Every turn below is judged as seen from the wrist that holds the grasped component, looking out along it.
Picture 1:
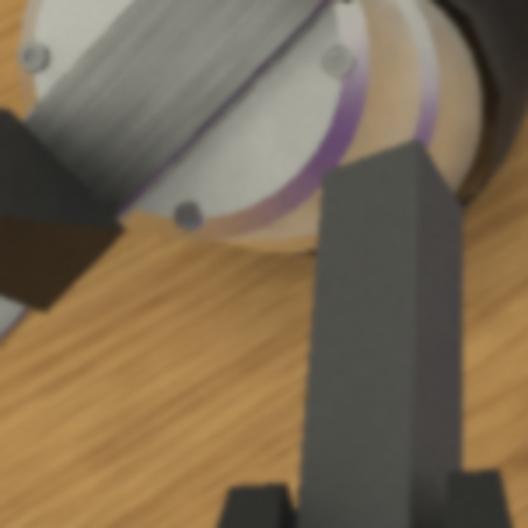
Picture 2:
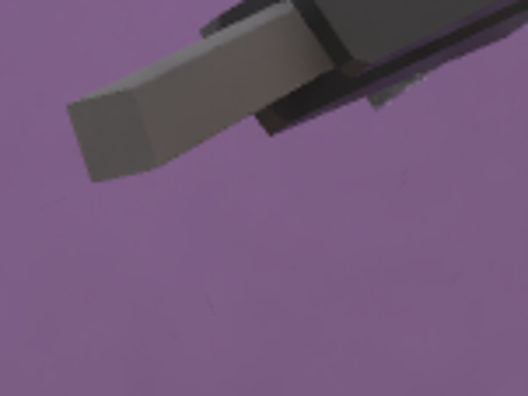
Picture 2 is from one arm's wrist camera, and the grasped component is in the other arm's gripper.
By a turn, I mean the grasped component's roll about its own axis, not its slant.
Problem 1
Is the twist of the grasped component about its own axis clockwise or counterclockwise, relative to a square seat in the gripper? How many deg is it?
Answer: counterclockwise, 19.3 deg
